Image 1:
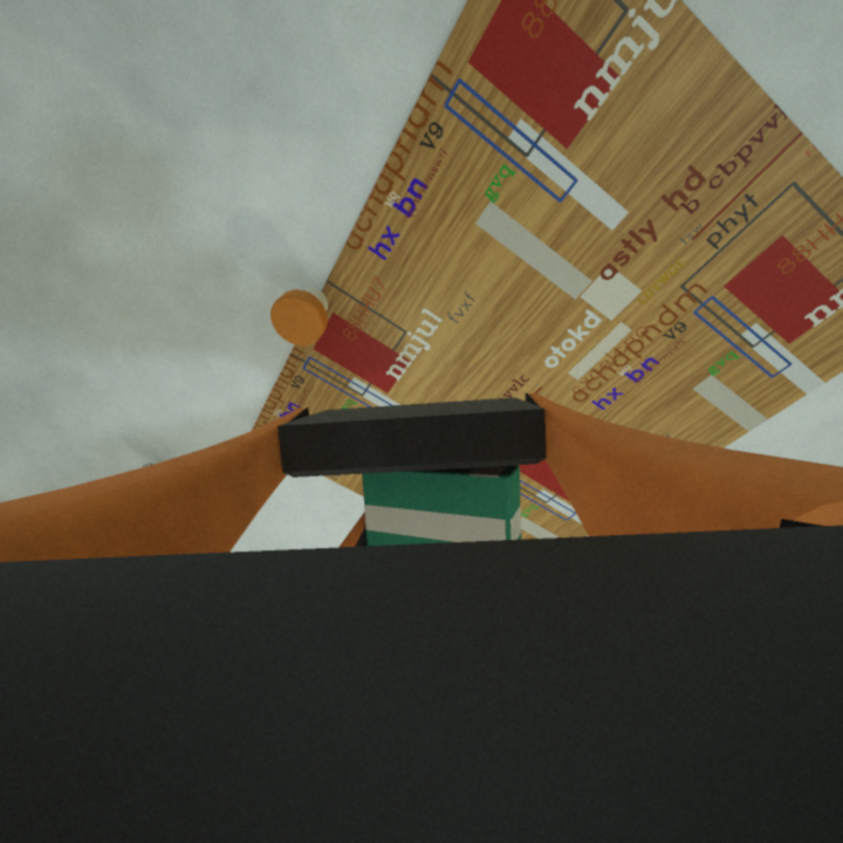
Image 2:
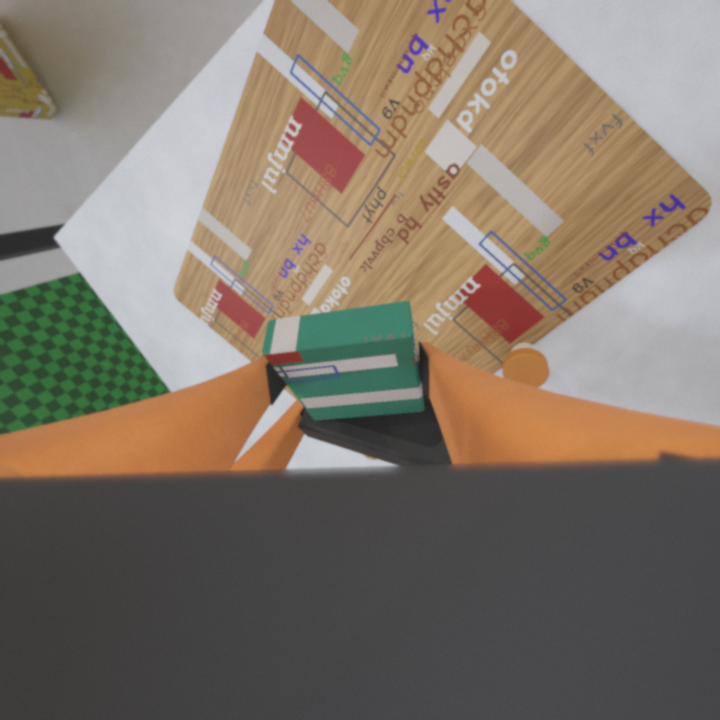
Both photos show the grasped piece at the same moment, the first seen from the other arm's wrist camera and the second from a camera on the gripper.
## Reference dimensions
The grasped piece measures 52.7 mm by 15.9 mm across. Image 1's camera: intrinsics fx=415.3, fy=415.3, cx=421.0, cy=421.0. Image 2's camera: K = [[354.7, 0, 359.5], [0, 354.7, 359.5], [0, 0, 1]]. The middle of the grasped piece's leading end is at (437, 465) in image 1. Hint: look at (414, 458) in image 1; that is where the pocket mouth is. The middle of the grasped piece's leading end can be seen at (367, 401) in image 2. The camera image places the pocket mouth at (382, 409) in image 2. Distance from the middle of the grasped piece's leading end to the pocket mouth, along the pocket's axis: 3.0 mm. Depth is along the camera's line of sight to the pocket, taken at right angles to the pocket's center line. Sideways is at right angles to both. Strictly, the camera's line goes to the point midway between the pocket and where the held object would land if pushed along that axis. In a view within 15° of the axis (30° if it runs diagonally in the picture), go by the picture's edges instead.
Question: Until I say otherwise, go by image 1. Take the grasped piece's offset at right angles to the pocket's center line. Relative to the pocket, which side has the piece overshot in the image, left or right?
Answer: Right
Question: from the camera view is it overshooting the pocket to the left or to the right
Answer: to the right
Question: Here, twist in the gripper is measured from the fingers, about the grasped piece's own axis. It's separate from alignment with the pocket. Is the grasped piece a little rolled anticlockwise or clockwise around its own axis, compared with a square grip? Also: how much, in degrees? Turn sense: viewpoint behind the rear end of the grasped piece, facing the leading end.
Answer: 1° clockwise
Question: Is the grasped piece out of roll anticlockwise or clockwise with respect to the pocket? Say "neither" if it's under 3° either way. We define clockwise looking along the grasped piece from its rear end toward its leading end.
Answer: anticlockwise
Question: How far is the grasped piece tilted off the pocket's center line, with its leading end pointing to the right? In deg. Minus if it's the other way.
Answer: 1
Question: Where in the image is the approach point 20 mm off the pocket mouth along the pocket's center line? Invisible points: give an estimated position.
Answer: (419, 515)
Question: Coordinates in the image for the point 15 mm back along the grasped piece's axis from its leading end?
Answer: (439, 508)
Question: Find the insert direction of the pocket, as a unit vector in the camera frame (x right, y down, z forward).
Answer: [-0.07, -0.99, -0.12]
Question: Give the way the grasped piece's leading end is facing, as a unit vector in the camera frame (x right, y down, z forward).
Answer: [-0.05, -0.99, -0.14]
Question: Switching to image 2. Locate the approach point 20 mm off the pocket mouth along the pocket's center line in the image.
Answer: (373, 389)
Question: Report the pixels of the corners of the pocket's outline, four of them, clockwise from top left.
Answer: (336, 375), (452, 402), (438, 450), (318, 415)
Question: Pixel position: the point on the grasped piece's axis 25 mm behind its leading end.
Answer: (355, 374)
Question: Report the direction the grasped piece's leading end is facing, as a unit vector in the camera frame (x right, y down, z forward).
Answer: [0.21, 0.54, 0.81]
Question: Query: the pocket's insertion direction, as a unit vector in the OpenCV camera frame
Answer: [0.24, 0.53, 0.81]
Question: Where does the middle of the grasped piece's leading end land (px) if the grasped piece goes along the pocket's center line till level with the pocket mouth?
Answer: (368, 403)
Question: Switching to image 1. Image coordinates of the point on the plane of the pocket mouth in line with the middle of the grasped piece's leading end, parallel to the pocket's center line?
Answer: (437, 457)
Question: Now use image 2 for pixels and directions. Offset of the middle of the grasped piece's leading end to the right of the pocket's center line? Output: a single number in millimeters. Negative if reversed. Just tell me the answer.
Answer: -5.0
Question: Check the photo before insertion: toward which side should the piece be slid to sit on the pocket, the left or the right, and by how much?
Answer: The right, 5.0 mm
